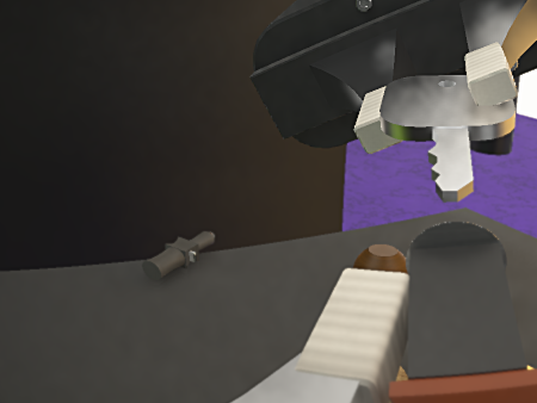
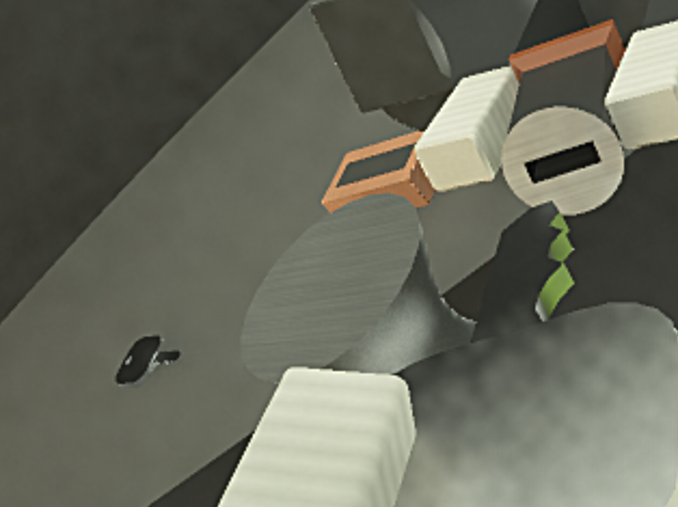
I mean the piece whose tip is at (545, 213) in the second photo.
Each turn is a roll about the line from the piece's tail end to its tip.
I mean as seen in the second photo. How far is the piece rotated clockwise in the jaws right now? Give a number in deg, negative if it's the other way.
-22

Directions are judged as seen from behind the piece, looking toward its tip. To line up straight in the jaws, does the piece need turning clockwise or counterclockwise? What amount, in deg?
clockwise, 22 deg

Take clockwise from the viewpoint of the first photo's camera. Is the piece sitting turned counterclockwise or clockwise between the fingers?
clockwise
